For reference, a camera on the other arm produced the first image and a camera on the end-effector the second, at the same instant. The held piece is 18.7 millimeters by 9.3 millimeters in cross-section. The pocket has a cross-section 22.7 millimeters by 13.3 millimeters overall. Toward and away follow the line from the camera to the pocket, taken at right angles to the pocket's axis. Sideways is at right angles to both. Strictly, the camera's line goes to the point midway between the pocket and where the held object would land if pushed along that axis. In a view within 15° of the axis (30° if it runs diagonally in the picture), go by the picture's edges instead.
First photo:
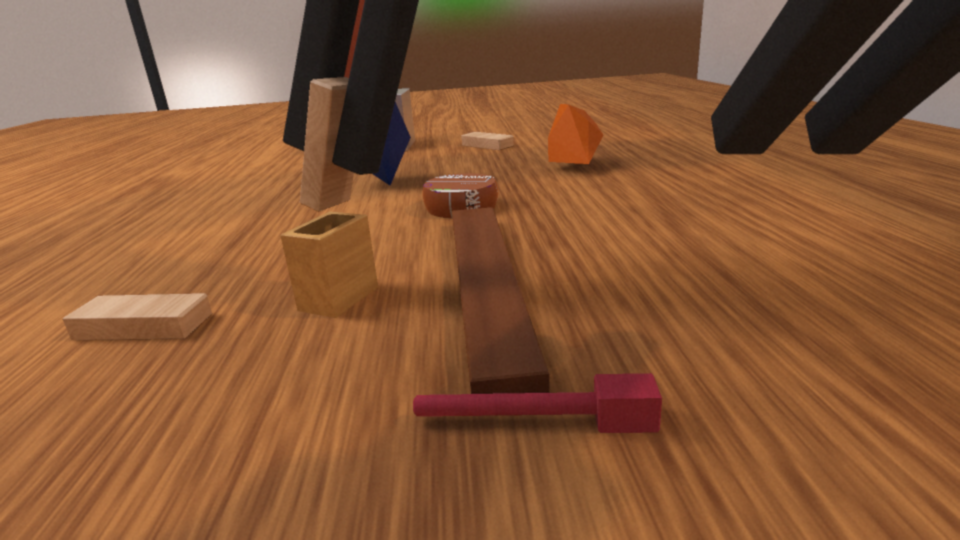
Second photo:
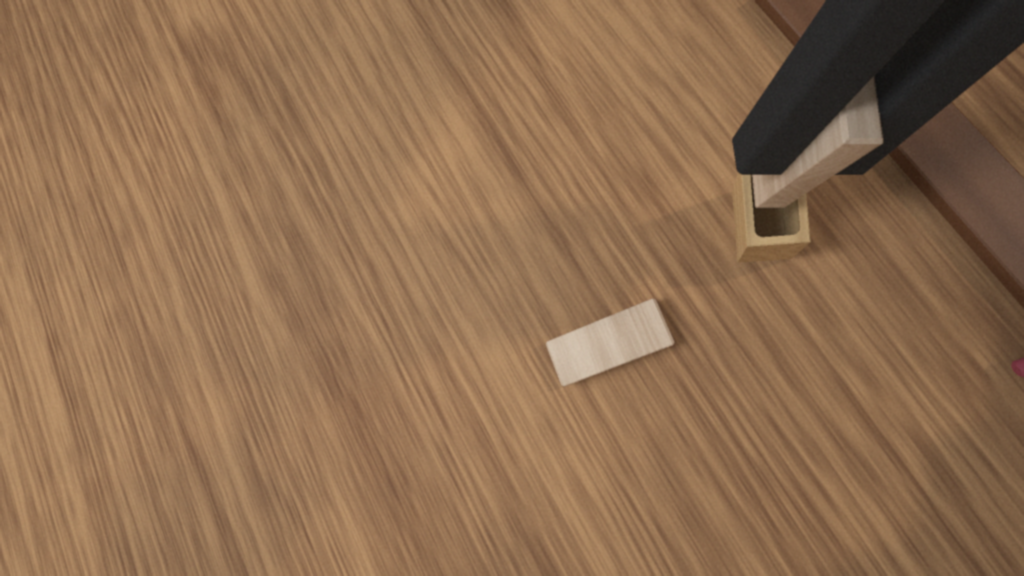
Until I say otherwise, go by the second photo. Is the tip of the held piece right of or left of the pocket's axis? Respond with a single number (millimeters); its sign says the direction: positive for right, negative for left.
-5.3
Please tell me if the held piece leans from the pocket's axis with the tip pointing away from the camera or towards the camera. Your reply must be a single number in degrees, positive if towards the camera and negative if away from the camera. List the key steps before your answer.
Tip at (766, 180)
30 mm back along its center line: (821, 135)
If it were straight, that would be at (783, 144)
The difference has a component of 23.1 px away from the camera
At about 3.93 px/mm, that's 23.1 / 3.93 = 5.9 mm
Its tail end leans asin(5.9 / 30) = 11° that way, so its tip points towards the camera
So: 11
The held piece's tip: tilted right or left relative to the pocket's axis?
left
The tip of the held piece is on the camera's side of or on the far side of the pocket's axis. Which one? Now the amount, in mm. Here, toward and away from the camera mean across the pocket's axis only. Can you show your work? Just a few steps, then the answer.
The second photo: tip at (766, 180), pocket at (774, 201)
The first photo: tip at (325, 203), pocket at (325, 224)
Let g be the gap along the axis, d the offset away from the second photo's camera, and s the offset to the right in the second photo
s ≈ -5.3 mm
In the second photo it looks 4.8 mm out along the axis: 0.3 g + 0.95 d + 0.04 s = 4.8
In the first photo it looks 7.8 mm out along the axis: 0.96 g + 0.09 d - 0.28 s = 7.8
Solving: g = 6.3 mm, d = 3.3 mm
So: 3.3 mm to the far side
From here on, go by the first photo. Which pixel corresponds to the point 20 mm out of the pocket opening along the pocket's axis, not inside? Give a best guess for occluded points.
(315, 171)
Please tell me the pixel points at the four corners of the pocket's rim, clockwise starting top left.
(290, 232), (330, 213), (357, 216), (319, 235)
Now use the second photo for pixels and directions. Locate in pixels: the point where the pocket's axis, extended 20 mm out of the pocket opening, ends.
(786, 182)
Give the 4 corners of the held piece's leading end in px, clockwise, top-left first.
(751, 154), (776, 154), (781, 206), (756, 206)
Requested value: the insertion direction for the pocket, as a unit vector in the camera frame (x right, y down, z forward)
[0.30, 0.12, 0.95]
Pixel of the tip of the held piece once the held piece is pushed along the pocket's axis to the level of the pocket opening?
(763, 186)
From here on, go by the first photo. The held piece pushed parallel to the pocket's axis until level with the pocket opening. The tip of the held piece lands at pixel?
(328, 218)
